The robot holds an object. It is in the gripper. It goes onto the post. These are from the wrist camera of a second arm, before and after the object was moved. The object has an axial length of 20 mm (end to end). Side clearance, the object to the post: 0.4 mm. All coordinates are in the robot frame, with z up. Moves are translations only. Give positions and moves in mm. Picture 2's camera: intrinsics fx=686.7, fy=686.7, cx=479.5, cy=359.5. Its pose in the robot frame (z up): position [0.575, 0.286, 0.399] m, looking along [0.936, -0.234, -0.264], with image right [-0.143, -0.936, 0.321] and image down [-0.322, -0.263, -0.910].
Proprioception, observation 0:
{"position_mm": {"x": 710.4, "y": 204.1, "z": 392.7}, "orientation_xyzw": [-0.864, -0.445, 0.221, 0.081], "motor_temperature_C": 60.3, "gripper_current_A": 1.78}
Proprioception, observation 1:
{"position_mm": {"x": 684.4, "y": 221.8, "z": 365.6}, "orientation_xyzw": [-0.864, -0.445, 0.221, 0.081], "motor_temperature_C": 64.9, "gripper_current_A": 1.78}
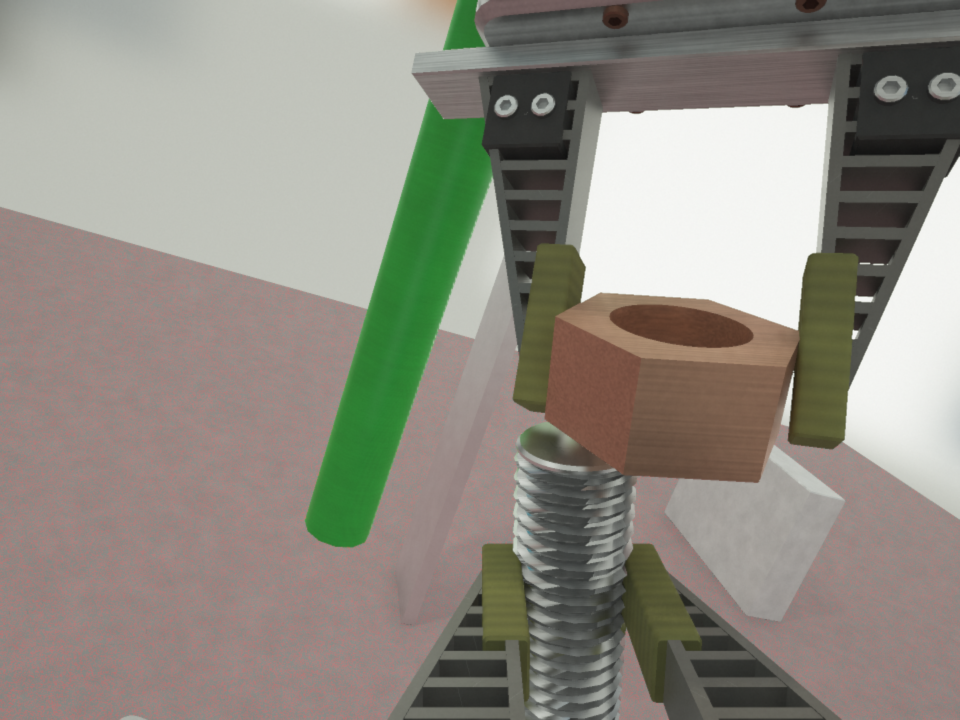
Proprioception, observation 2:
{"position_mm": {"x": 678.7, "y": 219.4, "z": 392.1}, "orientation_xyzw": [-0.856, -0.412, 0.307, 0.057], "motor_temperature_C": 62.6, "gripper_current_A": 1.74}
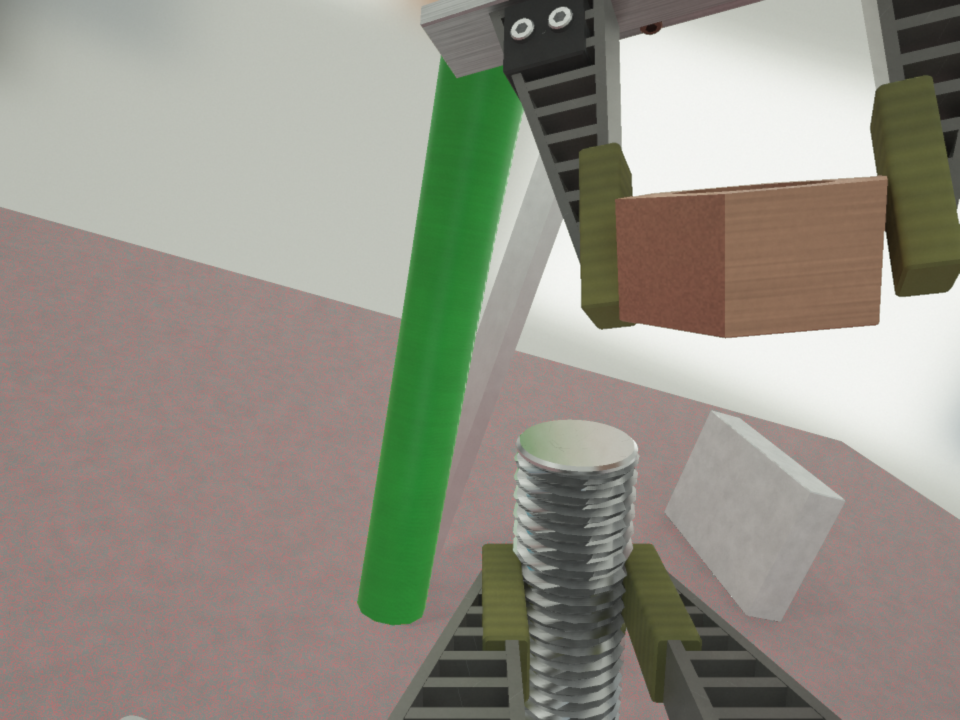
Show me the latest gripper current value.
1.74 A

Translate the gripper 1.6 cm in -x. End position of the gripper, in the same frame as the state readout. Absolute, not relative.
{"x": 662.7, "y": 219.4, "z": 392.1}
